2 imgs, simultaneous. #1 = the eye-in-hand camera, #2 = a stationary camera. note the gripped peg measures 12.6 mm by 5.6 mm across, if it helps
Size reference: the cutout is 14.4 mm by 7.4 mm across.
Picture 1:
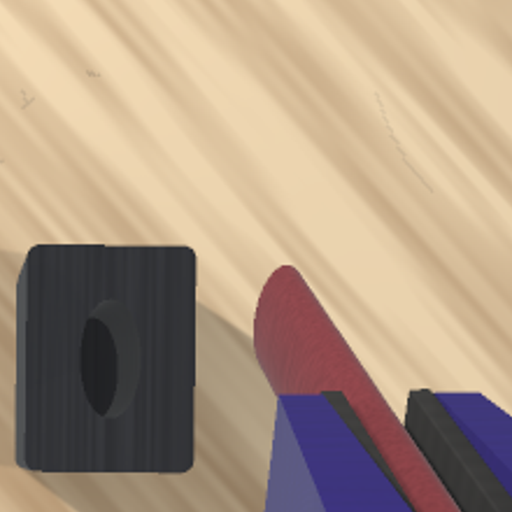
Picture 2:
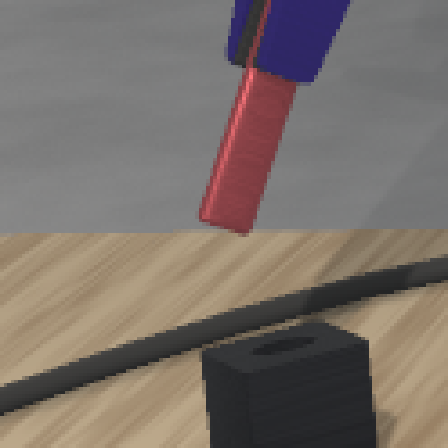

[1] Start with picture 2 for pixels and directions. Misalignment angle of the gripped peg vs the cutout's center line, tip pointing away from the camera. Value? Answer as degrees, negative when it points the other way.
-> -14.9

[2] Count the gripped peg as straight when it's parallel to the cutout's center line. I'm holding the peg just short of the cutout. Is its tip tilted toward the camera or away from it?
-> Toward the camera.

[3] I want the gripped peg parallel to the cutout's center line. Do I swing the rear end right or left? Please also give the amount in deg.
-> left, 23.9°

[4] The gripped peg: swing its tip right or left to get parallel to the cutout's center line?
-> right

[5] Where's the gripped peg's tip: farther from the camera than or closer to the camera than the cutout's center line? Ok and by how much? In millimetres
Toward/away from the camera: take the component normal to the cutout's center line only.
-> farther, 12.4 mm

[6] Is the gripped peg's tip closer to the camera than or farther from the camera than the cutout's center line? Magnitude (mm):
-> farther, 12.4 mm

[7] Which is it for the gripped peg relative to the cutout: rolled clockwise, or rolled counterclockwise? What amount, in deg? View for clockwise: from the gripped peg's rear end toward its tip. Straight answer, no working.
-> counterclockwise, 1.1°
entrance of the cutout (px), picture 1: x=110, y=358
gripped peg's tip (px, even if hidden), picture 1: x=278, y=318
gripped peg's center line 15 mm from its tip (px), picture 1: x=313, y=377
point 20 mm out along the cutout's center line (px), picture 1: x=131, y=346
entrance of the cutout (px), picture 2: x=283, y=345
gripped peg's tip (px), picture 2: x=222, y=228
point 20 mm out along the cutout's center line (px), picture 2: x=273, y=247
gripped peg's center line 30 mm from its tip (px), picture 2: x=268, y=85
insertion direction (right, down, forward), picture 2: [0.10, 0.99, 0.09]
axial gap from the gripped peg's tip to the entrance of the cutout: 21.5 mm
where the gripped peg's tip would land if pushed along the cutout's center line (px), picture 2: x=233, y=333
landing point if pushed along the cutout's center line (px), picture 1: x=237, y=334

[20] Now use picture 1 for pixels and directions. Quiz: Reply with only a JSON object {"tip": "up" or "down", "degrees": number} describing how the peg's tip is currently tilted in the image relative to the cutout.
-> {"tip": "up", "degrees": 27.9}
